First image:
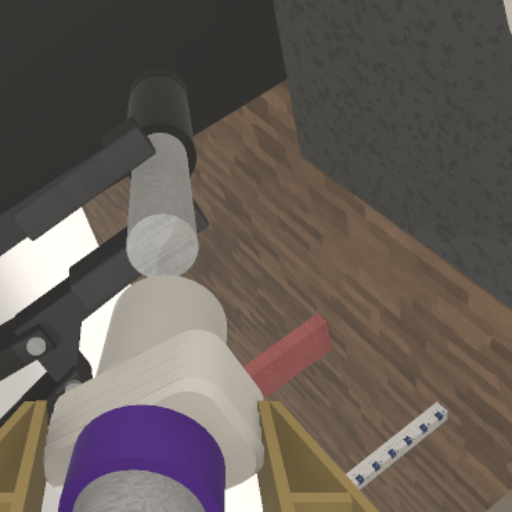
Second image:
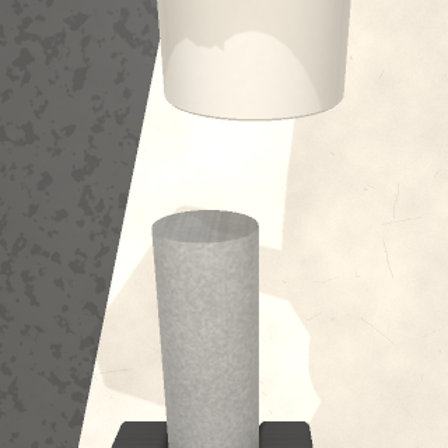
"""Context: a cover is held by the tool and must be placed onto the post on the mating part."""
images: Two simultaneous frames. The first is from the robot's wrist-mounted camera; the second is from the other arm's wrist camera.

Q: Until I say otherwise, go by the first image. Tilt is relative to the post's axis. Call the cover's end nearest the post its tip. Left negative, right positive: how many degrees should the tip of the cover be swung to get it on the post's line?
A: -6°
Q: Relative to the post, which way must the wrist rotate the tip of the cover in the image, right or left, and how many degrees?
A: Left, 6 degrees
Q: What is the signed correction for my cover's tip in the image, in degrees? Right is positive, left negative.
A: -6°
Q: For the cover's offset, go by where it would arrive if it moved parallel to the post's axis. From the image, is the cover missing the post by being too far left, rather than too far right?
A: No
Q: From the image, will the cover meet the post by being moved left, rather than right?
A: Yes
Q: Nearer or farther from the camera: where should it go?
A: nearer
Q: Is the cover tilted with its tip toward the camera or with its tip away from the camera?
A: It's tilted 4° with its tip toward the camera.
